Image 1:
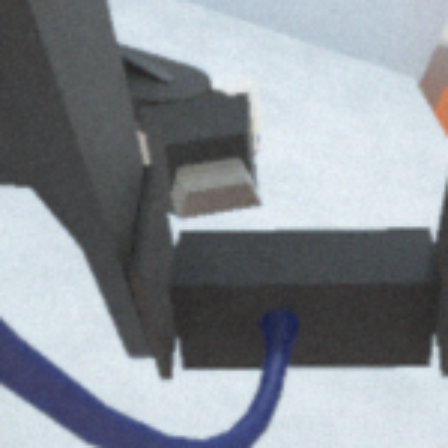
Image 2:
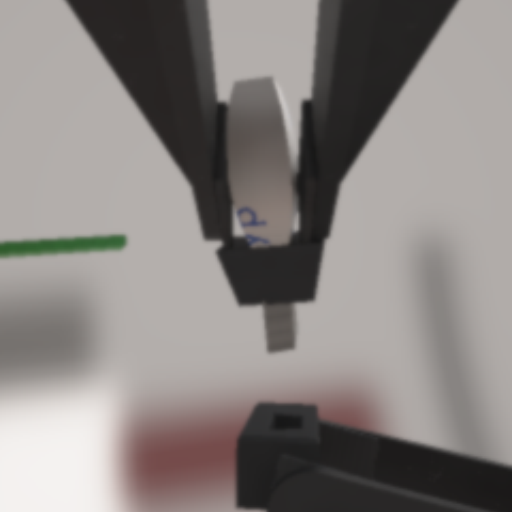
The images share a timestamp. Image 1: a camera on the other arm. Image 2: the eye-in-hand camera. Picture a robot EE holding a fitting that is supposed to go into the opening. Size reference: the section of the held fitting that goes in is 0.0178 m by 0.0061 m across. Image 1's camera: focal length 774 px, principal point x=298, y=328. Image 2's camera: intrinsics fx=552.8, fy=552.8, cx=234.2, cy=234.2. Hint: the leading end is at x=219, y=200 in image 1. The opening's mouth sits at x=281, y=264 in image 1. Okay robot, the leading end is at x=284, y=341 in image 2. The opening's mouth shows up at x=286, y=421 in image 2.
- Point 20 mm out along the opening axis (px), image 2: x=286, y=342
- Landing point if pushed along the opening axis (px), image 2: x=283, y=432
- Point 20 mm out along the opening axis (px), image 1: x=282, y=202
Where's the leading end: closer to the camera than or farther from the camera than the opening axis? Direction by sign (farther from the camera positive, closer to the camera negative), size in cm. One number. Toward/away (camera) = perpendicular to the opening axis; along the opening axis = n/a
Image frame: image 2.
-1.26
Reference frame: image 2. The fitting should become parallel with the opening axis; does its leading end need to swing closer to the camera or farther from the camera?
Closer
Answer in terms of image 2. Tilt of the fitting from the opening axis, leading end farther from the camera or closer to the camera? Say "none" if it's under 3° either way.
Farther
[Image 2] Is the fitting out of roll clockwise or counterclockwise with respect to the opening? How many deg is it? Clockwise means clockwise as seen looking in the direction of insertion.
Clockwise, 2°
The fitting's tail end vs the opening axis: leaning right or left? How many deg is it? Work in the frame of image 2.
Left, 6°
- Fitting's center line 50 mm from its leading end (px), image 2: x=263, y=130
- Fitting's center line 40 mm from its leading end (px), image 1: x=192, y=124
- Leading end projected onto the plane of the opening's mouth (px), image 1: x=211, y=265
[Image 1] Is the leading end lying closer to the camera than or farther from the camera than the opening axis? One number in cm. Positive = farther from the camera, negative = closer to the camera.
0.16
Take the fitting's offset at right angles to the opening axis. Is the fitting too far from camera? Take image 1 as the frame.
Yes
